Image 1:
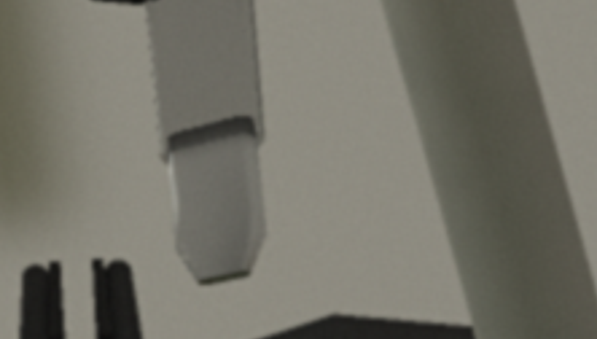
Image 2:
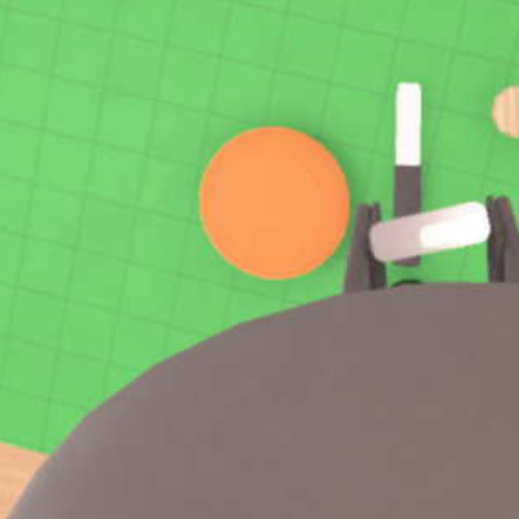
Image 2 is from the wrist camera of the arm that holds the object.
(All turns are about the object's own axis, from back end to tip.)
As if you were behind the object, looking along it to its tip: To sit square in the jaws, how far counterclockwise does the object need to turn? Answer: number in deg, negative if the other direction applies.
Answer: -9

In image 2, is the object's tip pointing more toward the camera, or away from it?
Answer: away

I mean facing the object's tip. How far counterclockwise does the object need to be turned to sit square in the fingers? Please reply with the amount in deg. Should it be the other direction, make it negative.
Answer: 9
